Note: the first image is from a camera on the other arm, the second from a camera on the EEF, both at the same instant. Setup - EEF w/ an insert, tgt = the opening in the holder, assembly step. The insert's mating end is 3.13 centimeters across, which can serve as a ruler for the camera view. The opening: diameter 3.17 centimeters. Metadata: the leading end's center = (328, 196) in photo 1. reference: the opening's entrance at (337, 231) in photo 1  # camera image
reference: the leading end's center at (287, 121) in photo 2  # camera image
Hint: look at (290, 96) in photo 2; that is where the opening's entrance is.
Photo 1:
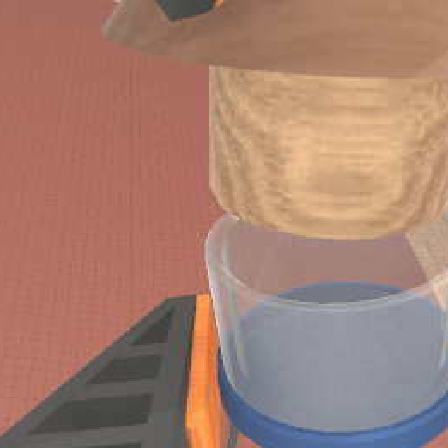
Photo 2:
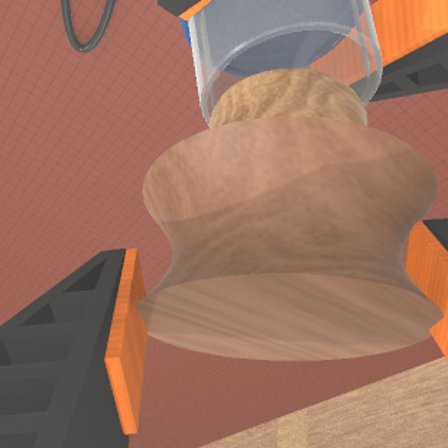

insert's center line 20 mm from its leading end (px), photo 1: (344, 22)
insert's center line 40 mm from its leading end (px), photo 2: (283, 310)
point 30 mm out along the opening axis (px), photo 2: (316, 234)
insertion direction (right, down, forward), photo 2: [-0.14, -0.96, 0.22]
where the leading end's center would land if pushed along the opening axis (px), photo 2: (284, 104)
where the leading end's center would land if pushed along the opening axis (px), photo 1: (328, 223)

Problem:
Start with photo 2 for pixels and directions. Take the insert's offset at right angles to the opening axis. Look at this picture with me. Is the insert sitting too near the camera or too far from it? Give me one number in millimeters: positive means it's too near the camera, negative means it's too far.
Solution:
-2.1 mm

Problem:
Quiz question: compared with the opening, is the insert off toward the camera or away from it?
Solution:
Away from it

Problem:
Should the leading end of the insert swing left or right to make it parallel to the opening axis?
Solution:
left

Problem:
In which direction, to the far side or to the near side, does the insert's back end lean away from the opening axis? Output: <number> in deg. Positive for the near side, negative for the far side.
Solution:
3

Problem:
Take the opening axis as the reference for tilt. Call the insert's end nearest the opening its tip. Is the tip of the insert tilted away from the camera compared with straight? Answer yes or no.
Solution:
yes
